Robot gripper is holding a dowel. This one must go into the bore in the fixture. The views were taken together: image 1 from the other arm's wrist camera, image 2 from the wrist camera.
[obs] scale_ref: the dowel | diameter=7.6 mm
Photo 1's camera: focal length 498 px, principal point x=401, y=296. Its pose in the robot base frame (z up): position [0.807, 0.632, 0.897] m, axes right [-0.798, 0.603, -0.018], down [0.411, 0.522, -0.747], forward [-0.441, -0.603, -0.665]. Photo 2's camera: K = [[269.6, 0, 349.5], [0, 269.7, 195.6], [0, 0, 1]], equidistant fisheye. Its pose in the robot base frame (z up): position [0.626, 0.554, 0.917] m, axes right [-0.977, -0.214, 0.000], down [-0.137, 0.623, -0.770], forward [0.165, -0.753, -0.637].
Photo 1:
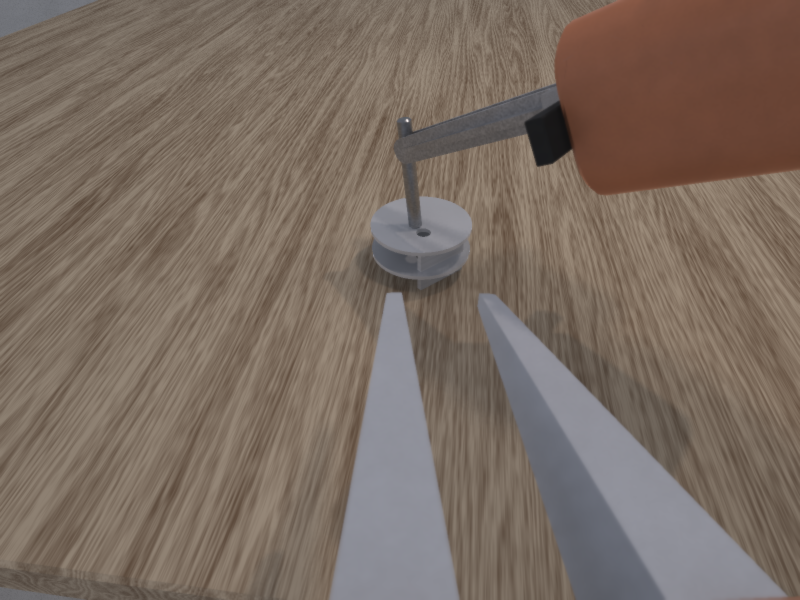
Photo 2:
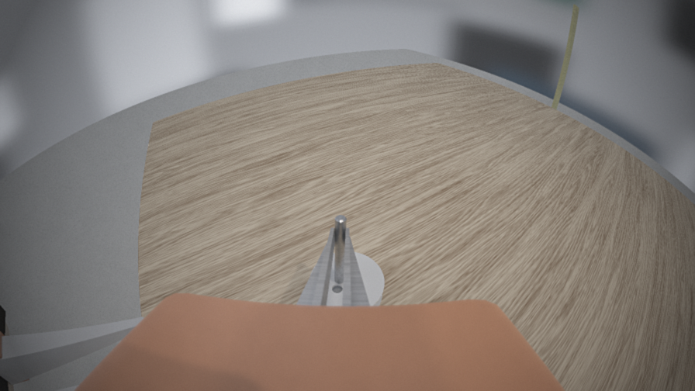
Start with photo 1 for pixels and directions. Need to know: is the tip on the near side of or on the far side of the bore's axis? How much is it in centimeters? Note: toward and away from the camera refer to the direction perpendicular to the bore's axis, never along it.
0.54 cm to the far side
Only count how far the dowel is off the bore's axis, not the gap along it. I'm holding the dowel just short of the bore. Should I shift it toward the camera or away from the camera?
I should shift it toward the camera.
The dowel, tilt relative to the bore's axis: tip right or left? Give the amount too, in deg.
6° right
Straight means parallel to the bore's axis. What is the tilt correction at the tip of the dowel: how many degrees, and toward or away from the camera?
8° away from the camera
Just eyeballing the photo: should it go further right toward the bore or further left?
It should go further right.
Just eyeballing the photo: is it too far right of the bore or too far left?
It's too far left.
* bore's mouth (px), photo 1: x=423, y=232
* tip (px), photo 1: x=415, y=226
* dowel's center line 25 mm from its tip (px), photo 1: x=411, y=184
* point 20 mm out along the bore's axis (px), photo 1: x=423, y=201
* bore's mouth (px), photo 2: x=337, y=288
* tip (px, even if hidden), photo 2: x=339, y=280
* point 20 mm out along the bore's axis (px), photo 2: x=336, y=274
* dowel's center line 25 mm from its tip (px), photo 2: x=339, y=257
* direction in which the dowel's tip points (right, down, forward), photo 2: [-0.04, 0.86, 0.50]
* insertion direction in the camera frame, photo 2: [0.00, 0.77, 0.64]
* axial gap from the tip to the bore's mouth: 0.06 cm
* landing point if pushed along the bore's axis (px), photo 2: x=339, y=281
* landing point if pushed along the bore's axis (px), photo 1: x=415, y=227
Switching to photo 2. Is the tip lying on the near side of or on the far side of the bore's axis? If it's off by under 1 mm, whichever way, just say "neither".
far side
